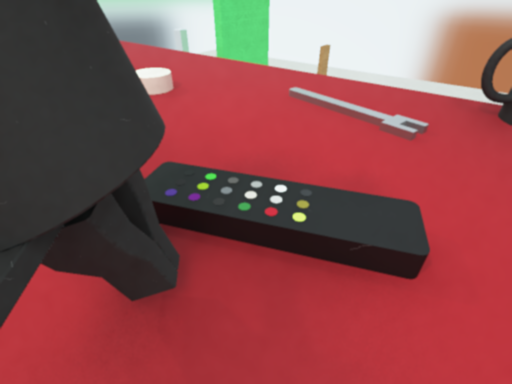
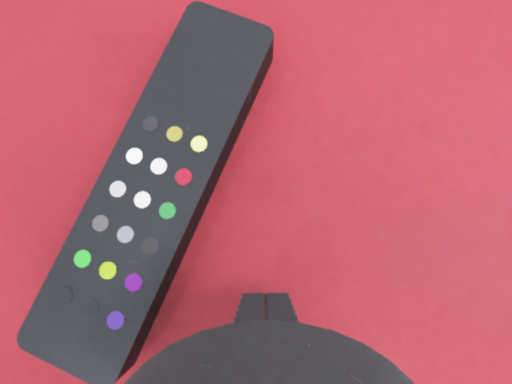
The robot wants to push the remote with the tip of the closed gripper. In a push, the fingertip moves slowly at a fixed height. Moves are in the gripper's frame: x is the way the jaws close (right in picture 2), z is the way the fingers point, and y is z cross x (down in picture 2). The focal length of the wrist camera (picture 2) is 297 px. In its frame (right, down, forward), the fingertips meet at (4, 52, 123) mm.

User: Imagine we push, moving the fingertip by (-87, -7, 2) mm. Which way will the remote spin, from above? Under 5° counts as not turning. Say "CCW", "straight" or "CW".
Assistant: CW

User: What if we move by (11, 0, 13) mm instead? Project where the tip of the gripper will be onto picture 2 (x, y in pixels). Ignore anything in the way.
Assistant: (290, 300)

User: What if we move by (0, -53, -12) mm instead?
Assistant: (263, 194)

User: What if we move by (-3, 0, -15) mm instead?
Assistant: (257, 339)
